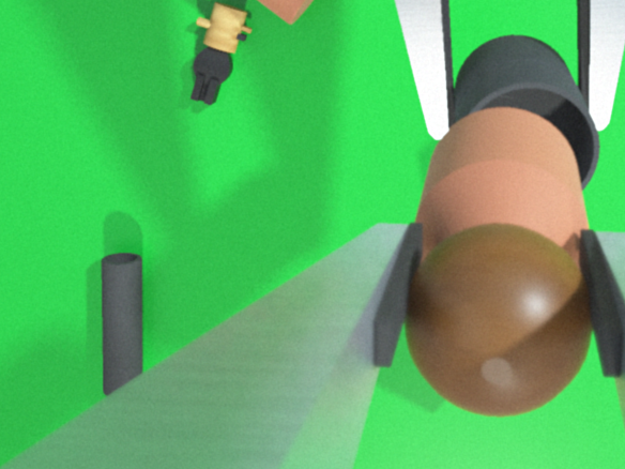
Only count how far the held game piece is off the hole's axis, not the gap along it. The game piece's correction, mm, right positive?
6 mm

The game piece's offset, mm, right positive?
-6 mm

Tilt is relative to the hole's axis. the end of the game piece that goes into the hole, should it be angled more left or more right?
left

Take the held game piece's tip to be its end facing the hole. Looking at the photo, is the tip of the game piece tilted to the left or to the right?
To the right.

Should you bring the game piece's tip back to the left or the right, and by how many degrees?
The left, 4°

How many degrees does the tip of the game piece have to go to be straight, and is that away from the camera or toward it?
3°, toward the camera

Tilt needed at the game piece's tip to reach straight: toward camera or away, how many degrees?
Toward, 3°

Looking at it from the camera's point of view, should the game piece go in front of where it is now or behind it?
behind

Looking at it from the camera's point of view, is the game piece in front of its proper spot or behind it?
front

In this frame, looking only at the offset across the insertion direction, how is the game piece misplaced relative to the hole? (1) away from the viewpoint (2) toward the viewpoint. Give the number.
2
